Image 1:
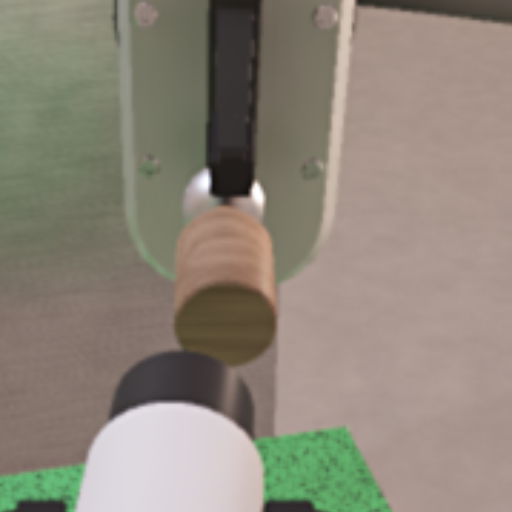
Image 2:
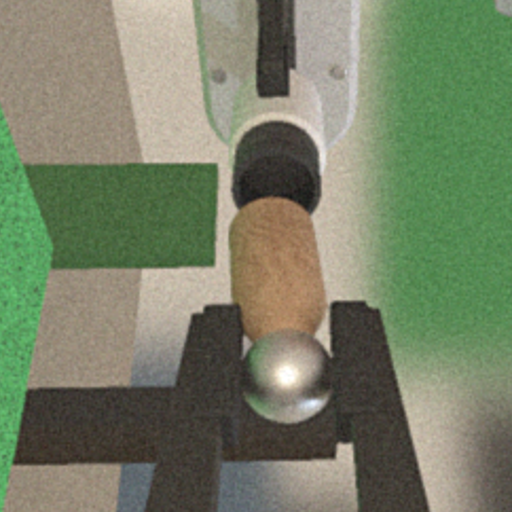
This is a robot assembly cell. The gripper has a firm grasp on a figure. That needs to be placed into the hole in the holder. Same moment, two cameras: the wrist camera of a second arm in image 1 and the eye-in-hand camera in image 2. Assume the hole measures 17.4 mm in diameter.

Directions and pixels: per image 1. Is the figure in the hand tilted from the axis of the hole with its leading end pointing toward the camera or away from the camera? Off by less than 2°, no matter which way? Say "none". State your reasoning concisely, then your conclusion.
Leading end at [225, 327]
30 mm back along its center line: [223, 232]
If it were straight, that would be at [232, 243]
The difference has a component of 10.8 px toward the camera
At about 5.2 px/mm, that's 10.8 / 5.2 = 2.1 mm
Its rear end leans asin(2.1 / 30) = 4° that way, so its leading end points away from the camera
Answer: away
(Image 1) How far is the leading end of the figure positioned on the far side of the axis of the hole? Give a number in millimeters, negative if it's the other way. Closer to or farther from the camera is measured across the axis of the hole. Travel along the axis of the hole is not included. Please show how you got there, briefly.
Image 1: leading end at [225, 327], hole at [183, 412]
Image 2: leading end at [271, 233], hole at [276, 190]
Let g be the gap along the axis, d the offset away from image 1's camera, and s the offset to the right in image 1
s ≈ 5.1 mm
In image 1 it looks 14.4 mm out along the axis: 0.56 g - 0.83 d + 0.02 s = 14.4
In image 2 it looks -0.9 mm across the axis (right is positive): -0.99 d - 0.13 s = -0.9
Solving: g = 25.9 mm, d = 0.2 mm
Answer: +0.2
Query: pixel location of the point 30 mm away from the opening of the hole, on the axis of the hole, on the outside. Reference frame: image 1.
[196, 309]
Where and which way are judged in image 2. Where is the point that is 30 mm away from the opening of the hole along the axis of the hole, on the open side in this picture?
[275, 267]
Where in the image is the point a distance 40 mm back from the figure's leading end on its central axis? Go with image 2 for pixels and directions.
[287, 379]
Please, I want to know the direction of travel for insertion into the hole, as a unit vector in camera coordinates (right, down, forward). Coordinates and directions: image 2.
[-0.01, -0.65, 0.76]
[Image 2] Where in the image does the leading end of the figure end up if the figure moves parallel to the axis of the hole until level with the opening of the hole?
[272, 170]
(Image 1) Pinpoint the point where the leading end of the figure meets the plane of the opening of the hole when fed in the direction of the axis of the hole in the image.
[218, 417]
